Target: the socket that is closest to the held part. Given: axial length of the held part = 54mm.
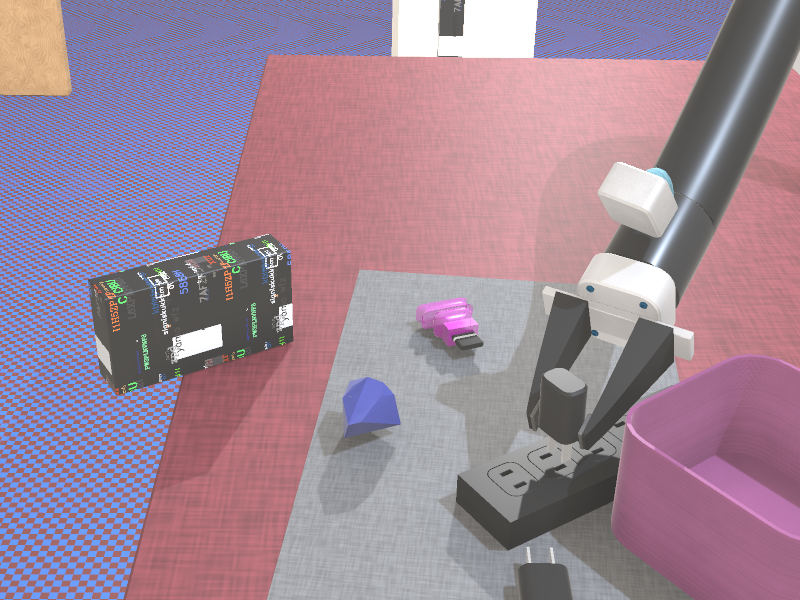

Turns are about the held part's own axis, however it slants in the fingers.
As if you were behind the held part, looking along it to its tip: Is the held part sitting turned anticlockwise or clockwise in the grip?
clockwise
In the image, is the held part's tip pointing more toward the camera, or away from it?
away
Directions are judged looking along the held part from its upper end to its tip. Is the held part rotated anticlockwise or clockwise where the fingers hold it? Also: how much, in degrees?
clockwise, 25°
